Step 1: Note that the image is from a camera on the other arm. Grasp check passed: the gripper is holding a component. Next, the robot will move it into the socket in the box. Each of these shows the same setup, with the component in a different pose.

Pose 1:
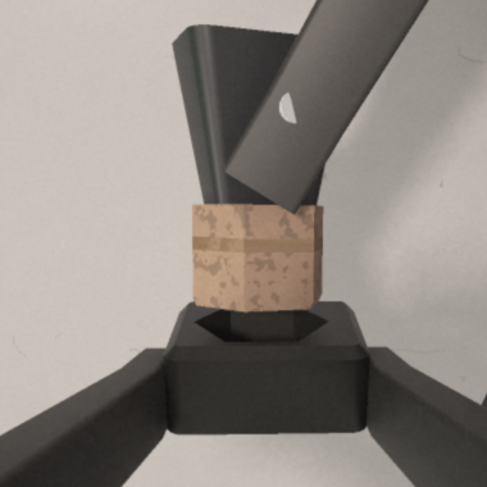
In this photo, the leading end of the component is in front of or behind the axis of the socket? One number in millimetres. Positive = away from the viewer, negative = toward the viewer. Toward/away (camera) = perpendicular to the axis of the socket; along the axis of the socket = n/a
-4

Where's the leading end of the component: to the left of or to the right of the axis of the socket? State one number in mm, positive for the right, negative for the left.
0
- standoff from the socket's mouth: 6 mm

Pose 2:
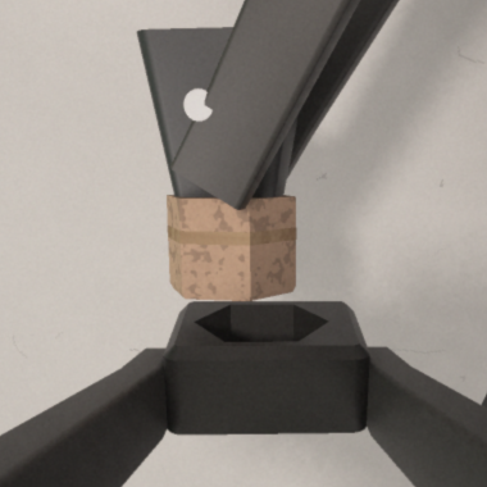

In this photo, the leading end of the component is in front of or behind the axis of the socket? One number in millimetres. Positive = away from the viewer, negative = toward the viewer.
3

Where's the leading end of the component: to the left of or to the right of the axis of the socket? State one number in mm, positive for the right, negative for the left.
-7
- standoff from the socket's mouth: 7 mm

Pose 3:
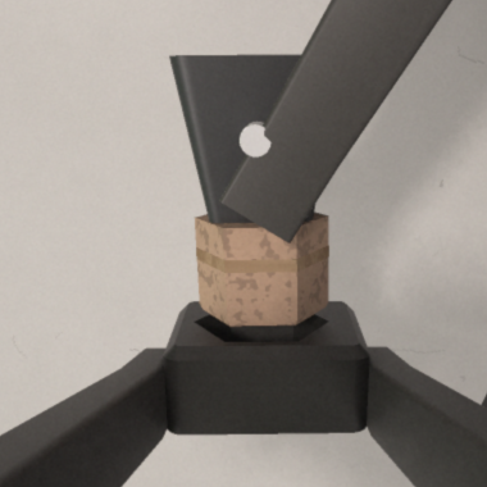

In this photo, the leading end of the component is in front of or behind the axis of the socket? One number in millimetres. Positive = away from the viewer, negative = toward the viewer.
2

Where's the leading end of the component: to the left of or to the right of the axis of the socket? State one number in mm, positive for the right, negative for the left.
1
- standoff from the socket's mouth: 2 mm
